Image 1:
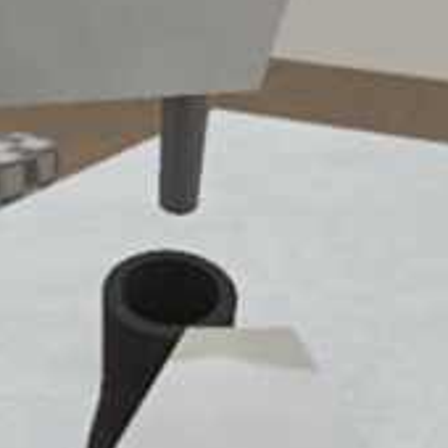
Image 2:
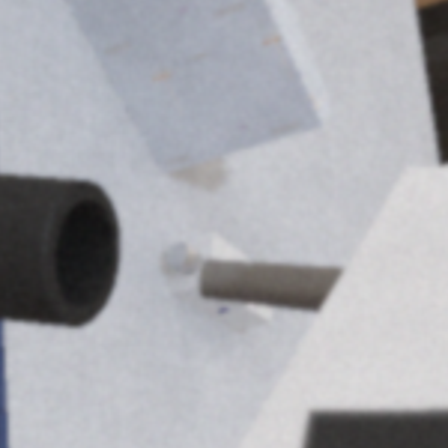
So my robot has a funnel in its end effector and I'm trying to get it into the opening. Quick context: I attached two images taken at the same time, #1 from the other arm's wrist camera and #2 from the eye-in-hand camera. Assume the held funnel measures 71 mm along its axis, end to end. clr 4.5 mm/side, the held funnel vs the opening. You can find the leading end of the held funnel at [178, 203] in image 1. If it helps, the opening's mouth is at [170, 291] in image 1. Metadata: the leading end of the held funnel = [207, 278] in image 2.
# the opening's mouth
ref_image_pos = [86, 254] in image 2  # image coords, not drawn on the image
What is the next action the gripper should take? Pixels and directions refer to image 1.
It's lined up and straight, so push it straight in.
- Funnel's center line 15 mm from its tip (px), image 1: [184, 115]
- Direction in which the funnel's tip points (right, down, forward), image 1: [-0.09, 0.65, 0.76]
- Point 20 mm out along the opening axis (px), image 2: [210, 265]
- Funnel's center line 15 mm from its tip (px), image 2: [303, 287]
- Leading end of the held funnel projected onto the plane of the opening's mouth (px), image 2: [87, 267]
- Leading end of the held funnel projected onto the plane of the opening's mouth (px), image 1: [171, 300]
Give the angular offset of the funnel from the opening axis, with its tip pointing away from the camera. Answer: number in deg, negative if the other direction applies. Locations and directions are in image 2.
0
